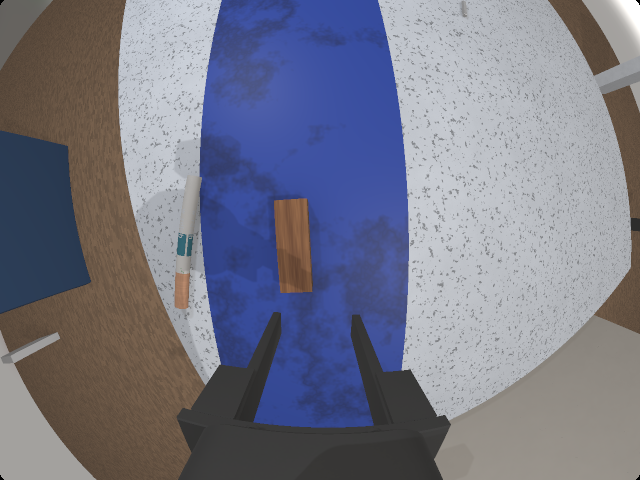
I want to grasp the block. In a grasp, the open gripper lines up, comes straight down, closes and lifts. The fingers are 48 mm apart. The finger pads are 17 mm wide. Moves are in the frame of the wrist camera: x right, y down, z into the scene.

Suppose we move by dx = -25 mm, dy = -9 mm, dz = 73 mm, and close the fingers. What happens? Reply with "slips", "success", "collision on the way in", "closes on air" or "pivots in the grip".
success
